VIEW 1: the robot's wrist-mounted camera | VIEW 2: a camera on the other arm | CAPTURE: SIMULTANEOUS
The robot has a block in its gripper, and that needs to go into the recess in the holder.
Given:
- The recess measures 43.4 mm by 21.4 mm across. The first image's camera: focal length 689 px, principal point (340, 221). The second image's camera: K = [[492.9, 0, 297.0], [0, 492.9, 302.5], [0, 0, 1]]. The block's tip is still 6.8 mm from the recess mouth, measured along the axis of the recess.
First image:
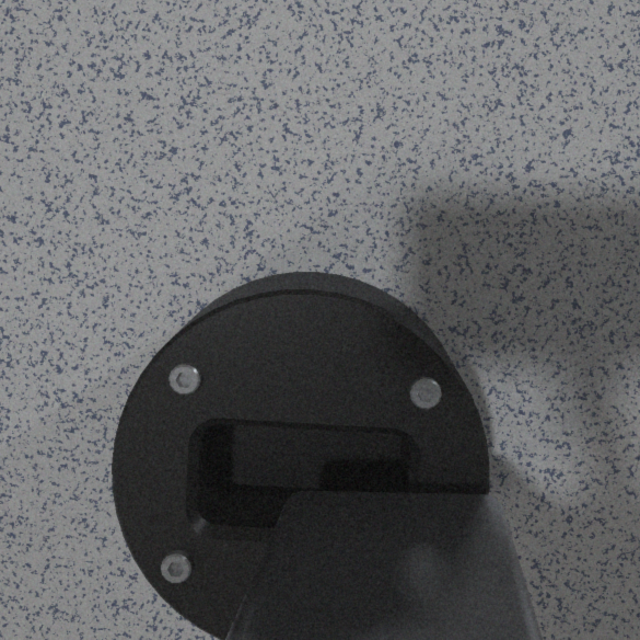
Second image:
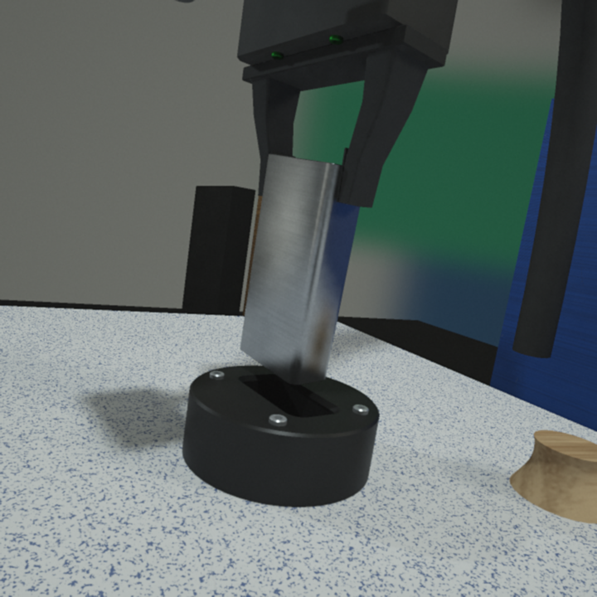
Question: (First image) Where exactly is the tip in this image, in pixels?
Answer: (393, 544)
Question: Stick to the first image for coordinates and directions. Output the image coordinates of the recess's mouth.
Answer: (302, 484)
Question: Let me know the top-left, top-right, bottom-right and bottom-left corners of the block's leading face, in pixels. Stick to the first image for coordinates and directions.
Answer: (283, 489), (504, 494), (506, 601), (286, 593)
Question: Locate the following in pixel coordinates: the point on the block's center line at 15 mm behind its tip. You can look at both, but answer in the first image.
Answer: (390, 586)
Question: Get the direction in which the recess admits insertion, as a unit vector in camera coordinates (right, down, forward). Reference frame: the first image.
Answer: [0.00, -0.07, 1.00]
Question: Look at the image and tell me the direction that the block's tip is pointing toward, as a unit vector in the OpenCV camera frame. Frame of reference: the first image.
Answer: [0.11, -0.02, 0.99]
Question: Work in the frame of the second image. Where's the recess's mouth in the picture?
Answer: (287, 393)
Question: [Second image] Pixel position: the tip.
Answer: (281, 362)
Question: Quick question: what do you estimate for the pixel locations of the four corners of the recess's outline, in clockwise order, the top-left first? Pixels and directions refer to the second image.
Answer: (239, 377), (280, 374), (340, 410), (295, 416)
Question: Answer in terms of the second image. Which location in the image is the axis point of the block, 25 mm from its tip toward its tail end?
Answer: (290, 310)
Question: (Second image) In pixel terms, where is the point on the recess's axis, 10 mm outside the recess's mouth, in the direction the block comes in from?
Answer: (290, 370)
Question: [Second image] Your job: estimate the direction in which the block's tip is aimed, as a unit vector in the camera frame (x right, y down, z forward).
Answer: [-0.17, 0.95, 0.26]
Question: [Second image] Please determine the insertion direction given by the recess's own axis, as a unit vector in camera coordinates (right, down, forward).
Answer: [-0.15, 0.98, 0.15]
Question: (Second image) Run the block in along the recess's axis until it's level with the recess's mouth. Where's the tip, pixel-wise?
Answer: (278, 377)
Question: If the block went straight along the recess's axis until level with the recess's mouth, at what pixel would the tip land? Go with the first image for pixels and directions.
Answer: (390, 527)
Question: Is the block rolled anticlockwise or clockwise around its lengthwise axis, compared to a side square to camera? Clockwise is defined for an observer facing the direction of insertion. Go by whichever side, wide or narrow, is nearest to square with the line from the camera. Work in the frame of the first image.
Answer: Anticlockwise
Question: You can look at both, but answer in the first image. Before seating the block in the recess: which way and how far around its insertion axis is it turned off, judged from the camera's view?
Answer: counterclockwise 5°
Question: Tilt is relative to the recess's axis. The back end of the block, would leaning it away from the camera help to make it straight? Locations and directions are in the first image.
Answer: Yes
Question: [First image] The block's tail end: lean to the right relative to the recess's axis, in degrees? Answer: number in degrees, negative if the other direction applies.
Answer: -6
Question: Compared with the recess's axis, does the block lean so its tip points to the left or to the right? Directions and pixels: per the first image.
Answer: Right
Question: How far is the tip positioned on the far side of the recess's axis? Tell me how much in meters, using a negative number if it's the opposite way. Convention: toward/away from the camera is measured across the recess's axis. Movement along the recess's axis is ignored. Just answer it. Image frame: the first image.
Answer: 0.0092
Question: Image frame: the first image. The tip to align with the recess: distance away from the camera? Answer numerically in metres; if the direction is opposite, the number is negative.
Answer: -0.0092
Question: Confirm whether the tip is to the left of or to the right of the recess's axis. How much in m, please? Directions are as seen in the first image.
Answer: 0.0179 m right
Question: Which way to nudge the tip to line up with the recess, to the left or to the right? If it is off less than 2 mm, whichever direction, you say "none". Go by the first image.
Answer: Left
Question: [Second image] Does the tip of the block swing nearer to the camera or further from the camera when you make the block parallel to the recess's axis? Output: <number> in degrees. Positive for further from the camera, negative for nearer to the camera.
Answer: -6
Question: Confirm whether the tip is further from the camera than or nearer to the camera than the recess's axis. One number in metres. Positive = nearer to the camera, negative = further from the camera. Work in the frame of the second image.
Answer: -0.0196
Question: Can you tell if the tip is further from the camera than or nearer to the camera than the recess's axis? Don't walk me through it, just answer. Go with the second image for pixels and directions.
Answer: Further
